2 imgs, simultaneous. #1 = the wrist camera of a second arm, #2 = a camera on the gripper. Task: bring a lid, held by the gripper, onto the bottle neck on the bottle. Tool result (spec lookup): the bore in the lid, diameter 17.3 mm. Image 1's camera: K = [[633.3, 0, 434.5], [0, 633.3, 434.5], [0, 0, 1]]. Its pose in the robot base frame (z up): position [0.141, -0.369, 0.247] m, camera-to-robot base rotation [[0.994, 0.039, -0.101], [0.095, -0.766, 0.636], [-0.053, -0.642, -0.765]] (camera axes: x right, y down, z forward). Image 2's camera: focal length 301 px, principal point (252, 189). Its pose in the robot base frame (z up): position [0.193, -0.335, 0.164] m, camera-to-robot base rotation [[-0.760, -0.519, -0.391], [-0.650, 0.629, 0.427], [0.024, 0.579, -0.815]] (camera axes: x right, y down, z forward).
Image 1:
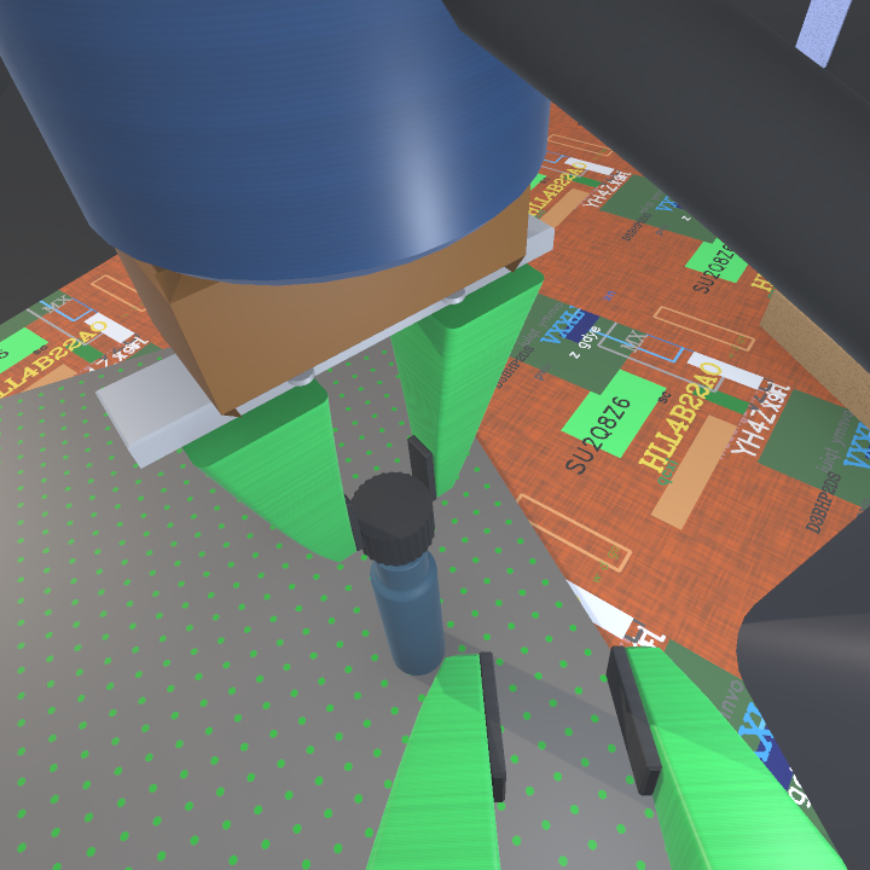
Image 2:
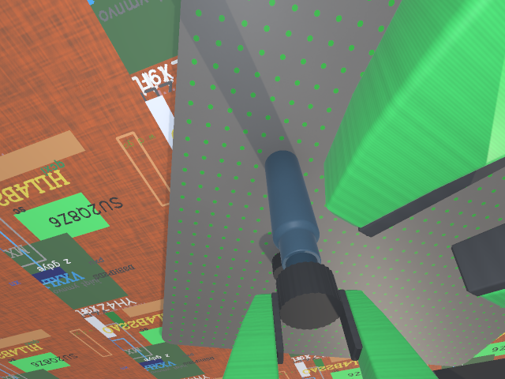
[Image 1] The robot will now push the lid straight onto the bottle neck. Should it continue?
Yes. It's lined up and straight, so guide it straight on.
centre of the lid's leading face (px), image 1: (395, 530)
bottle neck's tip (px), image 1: (398, 546)
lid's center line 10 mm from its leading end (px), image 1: (392, 512)
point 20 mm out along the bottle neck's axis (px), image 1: (391, 509)
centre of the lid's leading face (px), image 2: (304, 281)
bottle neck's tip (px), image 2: (301, 263)
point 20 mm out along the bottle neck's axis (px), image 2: (310, 306)
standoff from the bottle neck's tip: 9 mm
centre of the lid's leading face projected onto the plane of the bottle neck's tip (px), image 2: (301, 263)
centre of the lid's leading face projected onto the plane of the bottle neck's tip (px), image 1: (398, 545)
